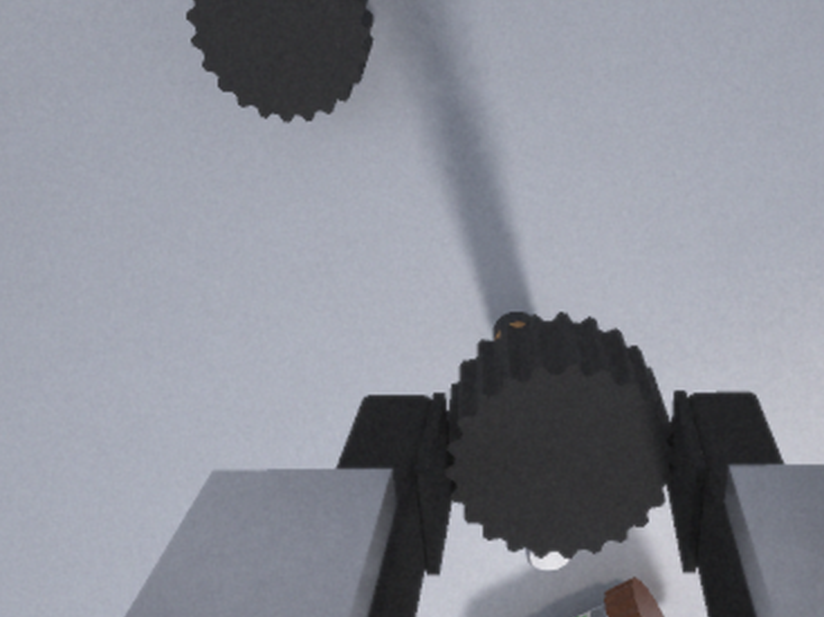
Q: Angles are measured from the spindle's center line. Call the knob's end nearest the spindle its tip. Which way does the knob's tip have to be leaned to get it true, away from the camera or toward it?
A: Toward

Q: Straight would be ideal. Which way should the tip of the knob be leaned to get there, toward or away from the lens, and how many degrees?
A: Toward the lens, 2°

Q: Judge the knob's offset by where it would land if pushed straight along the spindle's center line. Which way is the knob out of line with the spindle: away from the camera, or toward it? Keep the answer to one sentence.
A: It is out of line toward the camera.

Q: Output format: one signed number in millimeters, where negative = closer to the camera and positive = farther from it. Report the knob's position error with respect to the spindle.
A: -32

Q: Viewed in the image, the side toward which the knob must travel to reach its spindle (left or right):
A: Left
